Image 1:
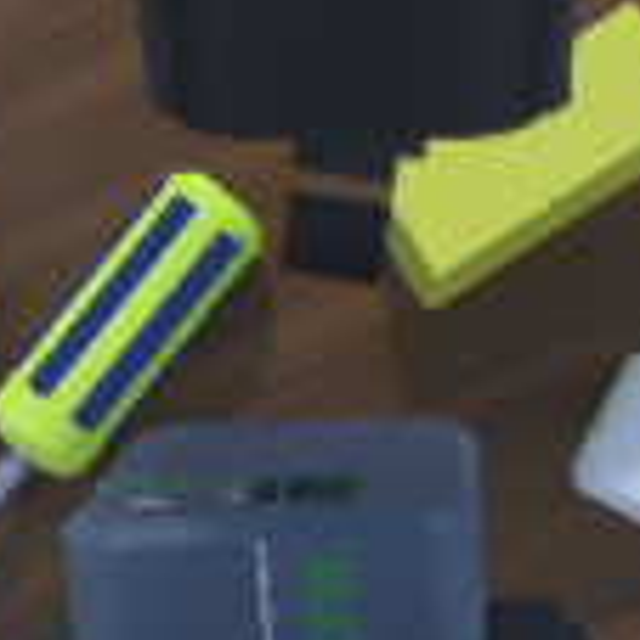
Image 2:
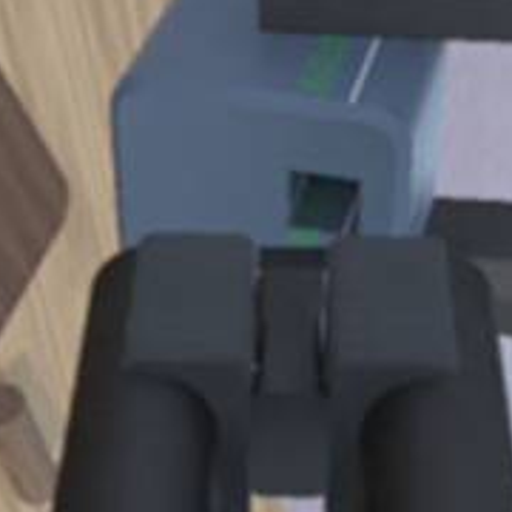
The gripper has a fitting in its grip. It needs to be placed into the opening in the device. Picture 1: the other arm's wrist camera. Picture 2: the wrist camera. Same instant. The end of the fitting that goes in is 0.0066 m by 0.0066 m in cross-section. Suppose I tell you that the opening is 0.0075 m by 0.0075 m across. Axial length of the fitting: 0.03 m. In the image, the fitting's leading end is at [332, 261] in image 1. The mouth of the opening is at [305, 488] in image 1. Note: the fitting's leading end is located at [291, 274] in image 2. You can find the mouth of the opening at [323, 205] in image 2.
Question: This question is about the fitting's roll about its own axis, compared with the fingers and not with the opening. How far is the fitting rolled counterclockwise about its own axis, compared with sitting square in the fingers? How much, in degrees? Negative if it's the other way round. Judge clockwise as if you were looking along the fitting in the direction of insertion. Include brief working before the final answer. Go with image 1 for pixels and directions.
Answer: Across its leading end, its midline runs from [282, 253] to [381, 269]
Square in the fingers, that would run from [282, 253] to [381, 269]
So it's rolled about 0°
Answer: 0
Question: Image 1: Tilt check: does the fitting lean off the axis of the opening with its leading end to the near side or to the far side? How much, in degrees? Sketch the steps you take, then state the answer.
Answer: If it were straight, the fitting would be seen about 83° from end-on
It's seen about 69° from end-on
Its rear end leans 83 - 69 = 14° to the near side, so its leading end points to the far side
Answer: Far side, 14°
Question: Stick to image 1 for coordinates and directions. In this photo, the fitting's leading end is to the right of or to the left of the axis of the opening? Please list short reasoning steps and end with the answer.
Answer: Leading end at [332, 261], opening at [305, 488]
Gap along the axis ≈ 15.5 mm
Pushed straight in, it lands at [345, 488]
Its miss has a component of 39.7 px right
Scale that way ≈ 14.4 px/mm
Offset = 39.7 / 14.4 = 2.8 mm
Answer: Right
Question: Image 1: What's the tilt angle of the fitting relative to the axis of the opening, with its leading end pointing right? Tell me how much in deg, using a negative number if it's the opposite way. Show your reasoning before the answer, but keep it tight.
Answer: Leading end at [332, 261]
10 mm back along its center line: [352, 111]
If it were straight, that would be at [323, 103]
The difference has a component of 27.9 px right
At about 15.77 px/mm, that's 27.9 / 15.77 = 1.8 mm
Its rear end leans asin(1.8 / 10) = 10° that way, so its leading end points left
Answer: -10
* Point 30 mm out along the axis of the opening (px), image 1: [275, 30]
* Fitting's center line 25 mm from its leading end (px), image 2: [288, 414]
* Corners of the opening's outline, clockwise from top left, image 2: [288, 170], [359, 181], [356, 239], [287, 228]
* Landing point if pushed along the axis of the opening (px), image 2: [328, 183]
